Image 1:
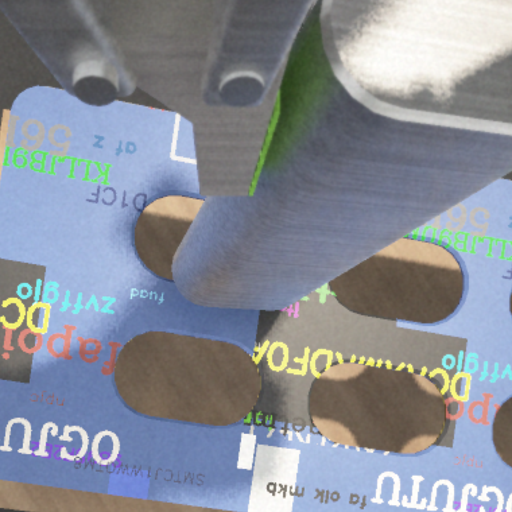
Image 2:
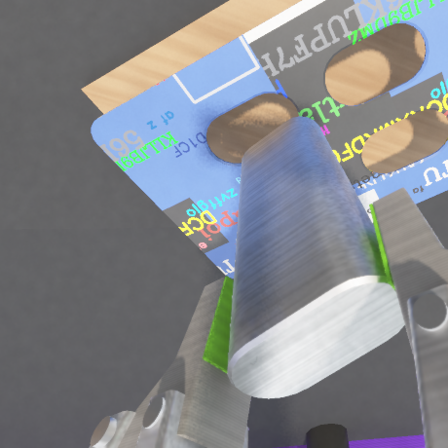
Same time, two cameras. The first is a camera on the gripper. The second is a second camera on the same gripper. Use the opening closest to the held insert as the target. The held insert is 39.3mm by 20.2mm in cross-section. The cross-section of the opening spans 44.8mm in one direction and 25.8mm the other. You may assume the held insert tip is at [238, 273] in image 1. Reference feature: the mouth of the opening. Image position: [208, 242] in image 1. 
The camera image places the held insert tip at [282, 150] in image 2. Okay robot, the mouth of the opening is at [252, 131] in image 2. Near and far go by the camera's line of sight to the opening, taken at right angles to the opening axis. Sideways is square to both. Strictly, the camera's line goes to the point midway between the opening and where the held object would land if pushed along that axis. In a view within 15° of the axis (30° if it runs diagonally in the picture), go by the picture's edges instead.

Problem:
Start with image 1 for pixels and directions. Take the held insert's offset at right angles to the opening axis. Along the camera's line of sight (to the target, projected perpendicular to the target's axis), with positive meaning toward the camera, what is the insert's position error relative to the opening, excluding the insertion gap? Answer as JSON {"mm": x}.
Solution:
{"mm": 7.4}
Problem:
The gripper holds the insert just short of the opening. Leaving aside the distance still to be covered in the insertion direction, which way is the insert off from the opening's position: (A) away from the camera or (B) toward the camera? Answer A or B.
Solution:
B
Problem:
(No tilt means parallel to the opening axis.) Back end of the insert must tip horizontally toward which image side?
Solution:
Left
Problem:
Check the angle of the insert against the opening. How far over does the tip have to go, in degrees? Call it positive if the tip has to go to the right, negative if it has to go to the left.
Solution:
+5°
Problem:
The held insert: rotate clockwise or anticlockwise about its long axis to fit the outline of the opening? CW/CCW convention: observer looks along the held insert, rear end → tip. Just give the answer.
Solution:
Clockwise
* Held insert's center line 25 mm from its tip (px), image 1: [272, 240]
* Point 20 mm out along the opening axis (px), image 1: [221, 212]
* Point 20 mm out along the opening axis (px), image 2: [248, 151]
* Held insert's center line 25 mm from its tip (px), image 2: [287, 178]
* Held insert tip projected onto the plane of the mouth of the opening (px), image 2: [282, 141]
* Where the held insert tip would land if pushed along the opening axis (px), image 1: [231, 283]
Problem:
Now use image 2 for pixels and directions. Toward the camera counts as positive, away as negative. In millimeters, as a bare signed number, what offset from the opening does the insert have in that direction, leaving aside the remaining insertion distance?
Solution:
-3.9
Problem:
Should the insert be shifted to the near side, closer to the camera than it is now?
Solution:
Yes
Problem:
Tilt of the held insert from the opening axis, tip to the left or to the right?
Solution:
Left
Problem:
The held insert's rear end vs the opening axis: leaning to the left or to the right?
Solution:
Right
